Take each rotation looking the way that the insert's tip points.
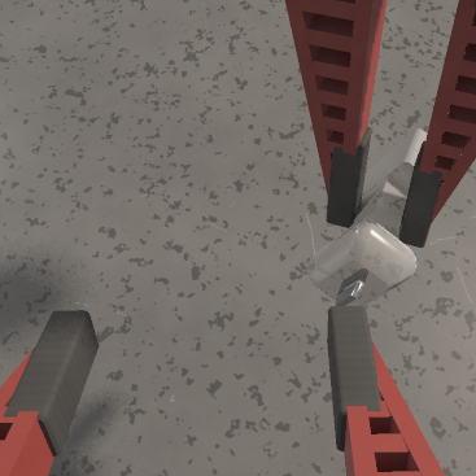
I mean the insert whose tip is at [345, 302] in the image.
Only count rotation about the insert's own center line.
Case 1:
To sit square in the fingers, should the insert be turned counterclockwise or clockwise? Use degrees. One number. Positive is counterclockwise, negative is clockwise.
-32
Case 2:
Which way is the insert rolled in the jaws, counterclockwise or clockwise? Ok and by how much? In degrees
32° counterclockwise
